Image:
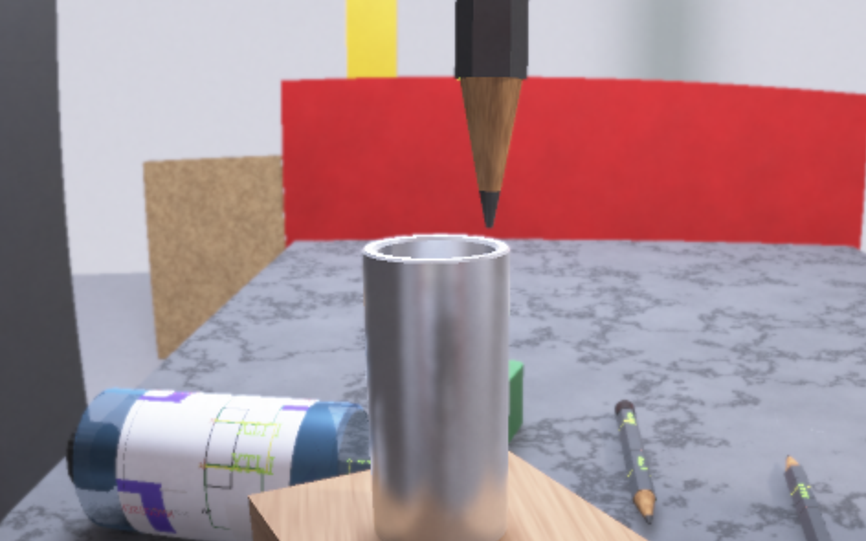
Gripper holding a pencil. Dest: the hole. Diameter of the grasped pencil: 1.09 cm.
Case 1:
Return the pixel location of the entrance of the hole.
(436, 246)
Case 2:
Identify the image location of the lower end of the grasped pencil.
(489, 227)
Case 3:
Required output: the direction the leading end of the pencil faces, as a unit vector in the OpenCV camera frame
[-0.01, 0.97, 0.24]
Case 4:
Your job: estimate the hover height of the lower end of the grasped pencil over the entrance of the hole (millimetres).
2.5 mm
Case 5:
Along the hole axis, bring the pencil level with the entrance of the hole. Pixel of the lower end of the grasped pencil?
(489, 243)
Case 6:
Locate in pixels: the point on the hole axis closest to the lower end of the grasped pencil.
(435, 230)
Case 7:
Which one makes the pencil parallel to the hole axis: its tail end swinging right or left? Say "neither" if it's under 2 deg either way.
neither
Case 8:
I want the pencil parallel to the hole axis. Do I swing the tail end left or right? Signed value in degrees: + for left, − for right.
0
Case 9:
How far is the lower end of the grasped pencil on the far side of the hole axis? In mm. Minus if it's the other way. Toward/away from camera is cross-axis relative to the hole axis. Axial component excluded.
2.3
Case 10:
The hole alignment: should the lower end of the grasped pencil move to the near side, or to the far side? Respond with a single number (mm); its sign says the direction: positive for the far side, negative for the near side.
-2.3
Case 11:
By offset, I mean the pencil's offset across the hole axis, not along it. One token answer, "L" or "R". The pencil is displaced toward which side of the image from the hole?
R
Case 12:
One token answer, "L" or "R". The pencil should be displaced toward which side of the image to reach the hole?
L
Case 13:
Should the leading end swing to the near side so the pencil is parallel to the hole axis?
No
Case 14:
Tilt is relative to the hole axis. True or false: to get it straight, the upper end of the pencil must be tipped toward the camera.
True
